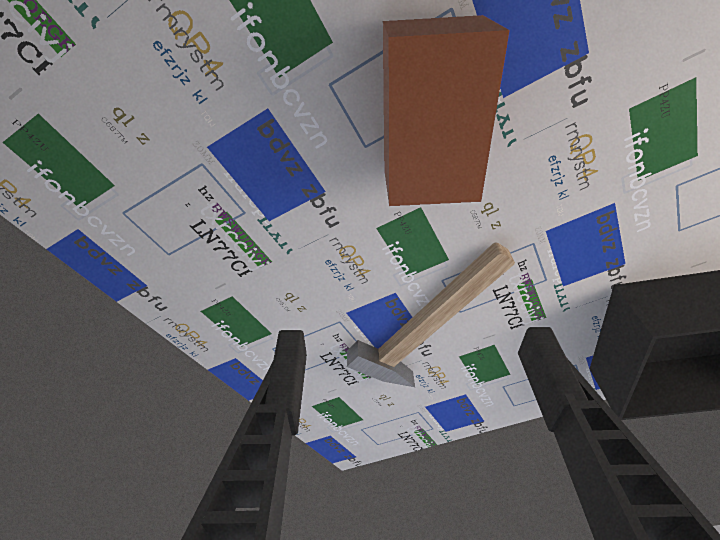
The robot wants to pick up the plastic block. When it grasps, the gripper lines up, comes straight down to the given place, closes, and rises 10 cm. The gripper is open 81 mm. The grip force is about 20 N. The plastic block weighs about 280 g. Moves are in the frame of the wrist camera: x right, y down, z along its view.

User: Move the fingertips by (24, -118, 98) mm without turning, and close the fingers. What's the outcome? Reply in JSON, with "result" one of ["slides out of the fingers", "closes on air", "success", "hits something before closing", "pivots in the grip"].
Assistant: {"result": "success"}

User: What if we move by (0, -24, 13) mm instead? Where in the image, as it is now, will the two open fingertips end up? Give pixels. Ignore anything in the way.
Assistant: (309, 278) and (508, 276)

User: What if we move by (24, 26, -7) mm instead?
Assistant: (371, 419) and (597, 416)

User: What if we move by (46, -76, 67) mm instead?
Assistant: (406, 180) and (555, 178)

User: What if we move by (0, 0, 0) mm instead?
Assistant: (305, 342) and (521, 339)
